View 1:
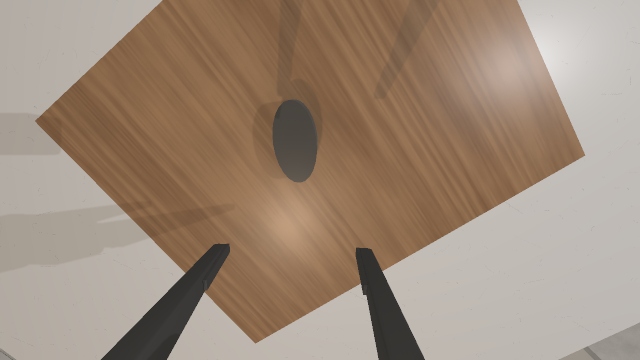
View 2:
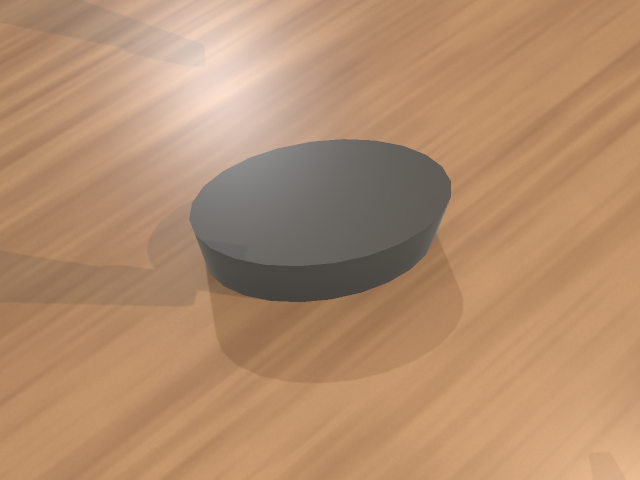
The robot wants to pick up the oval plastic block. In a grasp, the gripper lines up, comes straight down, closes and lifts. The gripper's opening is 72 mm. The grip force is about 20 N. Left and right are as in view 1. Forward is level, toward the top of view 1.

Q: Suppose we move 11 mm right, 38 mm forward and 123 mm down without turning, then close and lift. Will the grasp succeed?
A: No

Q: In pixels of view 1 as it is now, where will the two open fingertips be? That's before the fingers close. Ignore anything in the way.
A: (279, 144) and (354, 146)

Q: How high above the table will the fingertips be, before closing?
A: 15 mm

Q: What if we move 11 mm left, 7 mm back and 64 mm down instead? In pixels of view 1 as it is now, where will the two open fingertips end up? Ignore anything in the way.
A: (243, 212) and (332, 215)

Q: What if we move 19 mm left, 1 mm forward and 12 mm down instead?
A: (205, 235) and (322, 239)

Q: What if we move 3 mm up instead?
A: (228, 250) and (356, 254)

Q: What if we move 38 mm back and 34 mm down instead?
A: (250, 268) and (348, 271)
